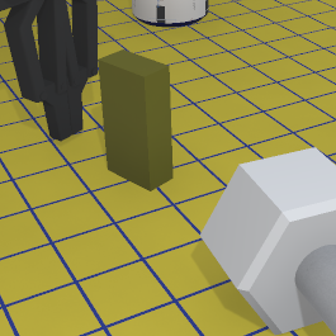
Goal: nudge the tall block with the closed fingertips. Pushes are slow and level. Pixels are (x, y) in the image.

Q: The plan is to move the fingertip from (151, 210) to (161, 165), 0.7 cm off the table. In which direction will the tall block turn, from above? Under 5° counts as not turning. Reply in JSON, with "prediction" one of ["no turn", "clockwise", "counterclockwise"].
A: {"prediction": "counterclockwise"}
